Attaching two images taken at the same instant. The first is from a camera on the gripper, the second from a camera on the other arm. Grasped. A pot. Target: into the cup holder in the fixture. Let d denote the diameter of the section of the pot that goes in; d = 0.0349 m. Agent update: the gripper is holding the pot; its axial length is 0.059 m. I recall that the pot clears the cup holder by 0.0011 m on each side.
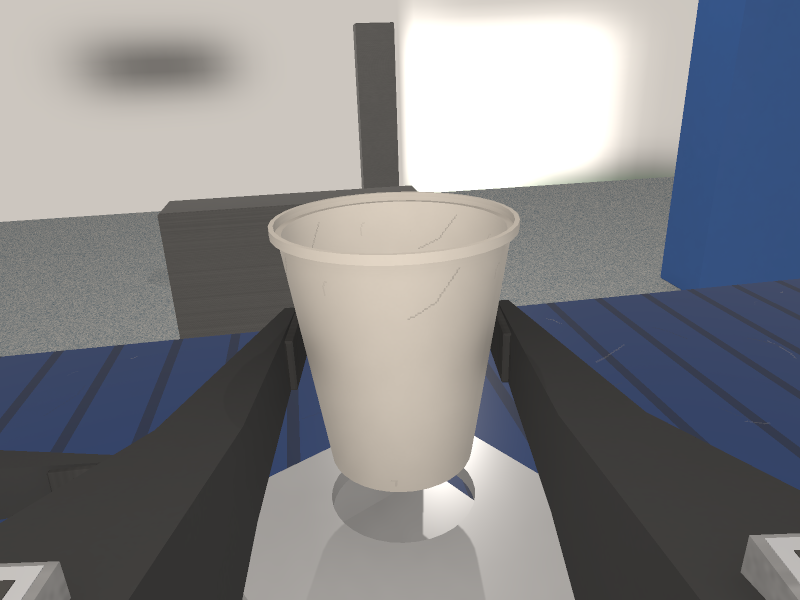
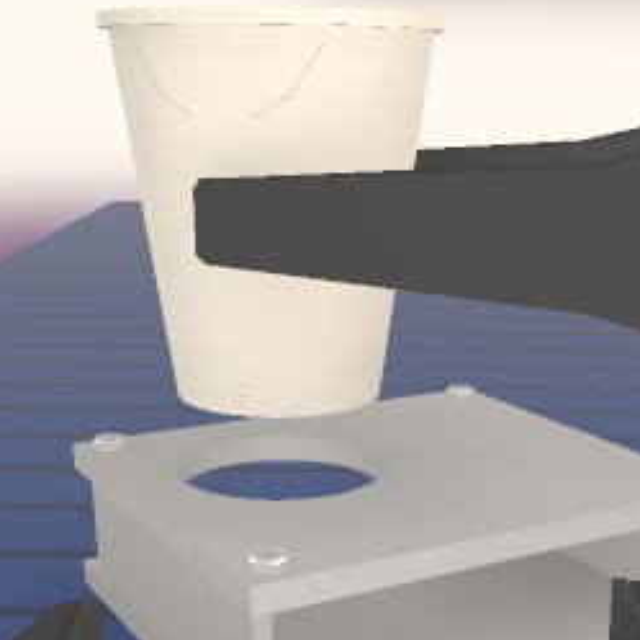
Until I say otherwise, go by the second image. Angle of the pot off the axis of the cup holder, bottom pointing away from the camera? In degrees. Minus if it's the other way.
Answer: 0
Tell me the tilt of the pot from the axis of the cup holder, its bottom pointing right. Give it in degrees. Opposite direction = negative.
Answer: 0
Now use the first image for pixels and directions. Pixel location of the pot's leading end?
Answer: (401, 445)
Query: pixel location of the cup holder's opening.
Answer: (403, 489)
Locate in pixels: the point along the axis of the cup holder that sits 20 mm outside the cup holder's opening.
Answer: (401, 424)
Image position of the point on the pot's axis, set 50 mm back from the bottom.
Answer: (395, 257)
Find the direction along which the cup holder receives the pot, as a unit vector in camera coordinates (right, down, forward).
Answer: [0.03, 0.93, 0.37]
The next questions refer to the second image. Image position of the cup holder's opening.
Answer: (281, 465)
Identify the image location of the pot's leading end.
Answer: (279, 390)
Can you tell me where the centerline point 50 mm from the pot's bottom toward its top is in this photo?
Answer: (273, 79)
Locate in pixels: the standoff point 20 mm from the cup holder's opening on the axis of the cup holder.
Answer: (278, 354)
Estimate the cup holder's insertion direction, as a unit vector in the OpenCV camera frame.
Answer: [-0.01, 0.92, 0.39]
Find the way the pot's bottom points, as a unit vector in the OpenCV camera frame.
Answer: [-0.01, 0.92, 0.39]
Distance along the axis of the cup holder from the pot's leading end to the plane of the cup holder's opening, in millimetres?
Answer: 13.6 mm
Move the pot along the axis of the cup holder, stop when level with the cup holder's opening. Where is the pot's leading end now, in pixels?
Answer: (281, 465)
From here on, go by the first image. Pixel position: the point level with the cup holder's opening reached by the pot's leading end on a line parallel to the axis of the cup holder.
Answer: (403, 489)
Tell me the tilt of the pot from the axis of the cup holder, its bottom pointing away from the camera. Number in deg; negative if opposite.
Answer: 0
